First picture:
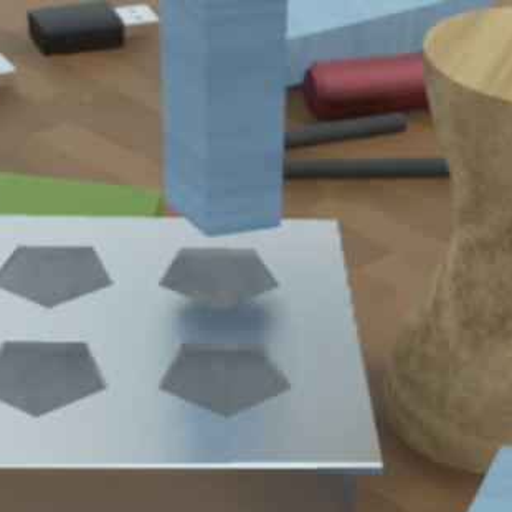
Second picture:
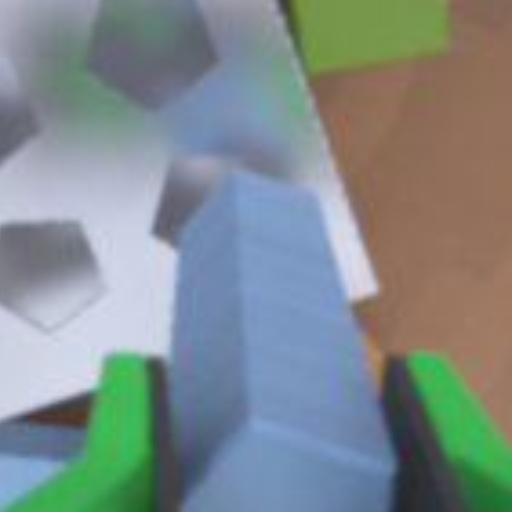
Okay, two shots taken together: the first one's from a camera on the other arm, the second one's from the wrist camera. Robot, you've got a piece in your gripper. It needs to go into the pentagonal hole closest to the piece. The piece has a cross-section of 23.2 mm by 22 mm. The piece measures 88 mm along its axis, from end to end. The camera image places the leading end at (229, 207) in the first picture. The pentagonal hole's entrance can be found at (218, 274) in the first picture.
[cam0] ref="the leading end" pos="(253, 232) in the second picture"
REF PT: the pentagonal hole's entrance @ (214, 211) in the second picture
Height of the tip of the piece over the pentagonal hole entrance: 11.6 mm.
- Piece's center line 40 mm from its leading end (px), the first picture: (230, 9)
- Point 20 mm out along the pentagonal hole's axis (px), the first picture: (221, 182)
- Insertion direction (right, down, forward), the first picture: [-0.06, 0.80, 0.60]
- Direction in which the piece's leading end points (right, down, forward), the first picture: [-0.04, 0.78, 0.63]
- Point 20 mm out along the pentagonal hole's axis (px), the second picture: (220, 250)
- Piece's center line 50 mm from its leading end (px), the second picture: (266, 361)
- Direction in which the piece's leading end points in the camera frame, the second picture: [0.10, -0.32, 0.94]
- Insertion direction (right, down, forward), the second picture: [0.06, -0.33, 0.94]
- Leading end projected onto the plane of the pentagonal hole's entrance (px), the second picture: (248, 210)
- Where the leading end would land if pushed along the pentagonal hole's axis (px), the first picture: (227, 259)

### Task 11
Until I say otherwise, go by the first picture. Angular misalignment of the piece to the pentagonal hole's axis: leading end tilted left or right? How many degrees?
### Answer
Right, 1.4 deg

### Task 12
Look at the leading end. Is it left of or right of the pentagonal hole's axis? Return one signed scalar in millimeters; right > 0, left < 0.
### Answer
1.6

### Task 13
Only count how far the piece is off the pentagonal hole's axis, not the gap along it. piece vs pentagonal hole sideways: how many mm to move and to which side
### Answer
1.6 mm, left

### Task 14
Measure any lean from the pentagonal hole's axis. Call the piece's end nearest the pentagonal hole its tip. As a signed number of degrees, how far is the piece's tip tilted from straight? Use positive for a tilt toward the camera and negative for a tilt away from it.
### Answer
-2.1°

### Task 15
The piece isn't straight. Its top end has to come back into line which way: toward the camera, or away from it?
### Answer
away

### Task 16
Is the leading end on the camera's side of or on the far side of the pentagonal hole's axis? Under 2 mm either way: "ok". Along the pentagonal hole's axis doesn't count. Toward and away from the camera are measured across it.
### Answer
Far side

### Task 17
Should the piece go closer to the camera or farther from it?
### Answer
Closer

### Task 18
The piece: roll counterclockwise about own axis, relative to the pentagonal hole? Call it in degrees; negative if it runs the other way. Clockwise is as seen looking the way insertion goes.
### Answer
-22.5

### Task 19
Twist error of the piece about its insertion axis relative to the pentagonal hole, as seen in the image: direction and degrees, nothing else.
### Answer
clockwise 22.5°

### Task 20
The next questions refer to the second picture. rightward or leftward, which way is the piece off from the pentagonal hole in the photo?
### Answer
rightward

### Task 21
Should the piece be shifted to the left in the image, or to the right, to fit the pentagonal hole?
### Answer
It should be shifted to the left.
